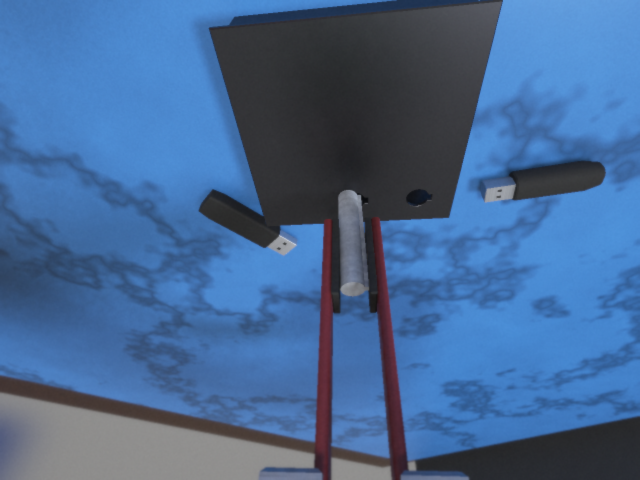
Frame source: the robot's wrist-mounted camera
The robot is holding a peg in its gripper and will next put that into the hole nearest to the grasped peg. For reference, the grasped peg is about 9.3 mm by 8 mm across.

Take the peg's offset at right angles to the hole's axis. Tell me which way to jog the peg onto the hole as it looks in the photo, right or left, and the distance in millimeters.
Right, 2.5 millimeters

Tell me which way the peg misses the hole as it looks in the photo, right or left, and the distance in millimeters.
Left, 2.5 millimeters

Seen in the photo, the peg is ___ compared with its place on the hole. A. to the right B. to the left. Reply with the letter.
B

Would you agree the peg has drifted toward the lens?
Yes

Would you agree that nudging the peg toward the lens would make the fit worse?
Yes
